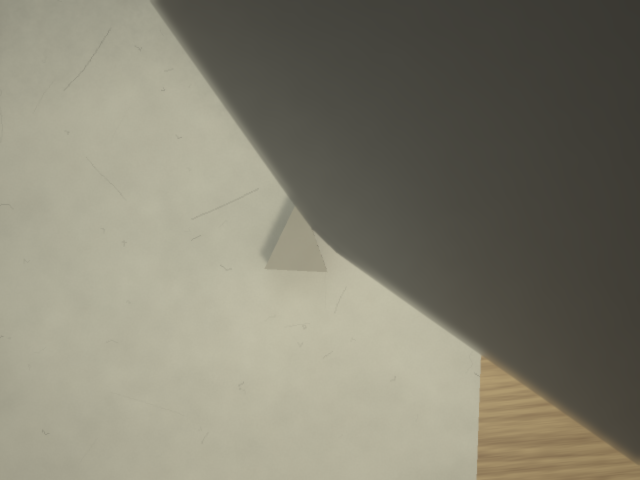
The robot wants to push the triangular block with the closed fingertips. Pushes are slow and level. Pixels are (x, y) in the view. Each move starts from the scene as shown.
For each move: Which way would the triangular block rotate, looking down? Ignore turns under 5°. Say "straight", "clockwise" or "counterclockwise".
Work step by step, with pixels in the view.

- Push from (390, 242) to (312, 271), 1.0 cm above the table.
Center of mass: (298, 245)
Looking along the push, its line passes 1.5 cm left of the center of mass.
Pushing on the left turns it clockwise.
Answer: clockwise

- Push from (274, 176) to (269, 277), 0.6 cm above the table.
Center of mass: (298, 245)
Looking along the push, its line passes 1.4 cm right of the center of mass.
Pushing on the right turns it counterclockwise.
Answer: counterclockwise

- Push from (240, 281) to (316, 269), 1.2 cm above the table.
Center of mass: (298, 245)
Looking along the push, its line passes 1.3 cm right of the center of mass.
Pushing on the right turns it counterclockwise.
Answer: counterclockwise

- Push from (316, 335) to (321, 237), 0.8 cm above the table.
Center of mass: (298, 245)
Looking along the push, its line passes 1.2 cm right of the center of mass.
Pushing on the right turns it counterclockwise.
Answer: counterclockwise

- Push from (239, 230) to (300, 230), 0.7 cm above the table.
Center of mass: (298, 245)
Looking along the push, its line passes 0.8 cm left of the center of mass.
Pushing on the left turns it clockwise.
Answer: clockwise

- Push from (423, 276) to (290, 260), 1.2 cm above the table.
Center of mass: (298, 245)
Looking along the push, its line passes 0.8 cm left of the center of mass.
Pushing on the left turns it clockwise.
Answer: clockwise
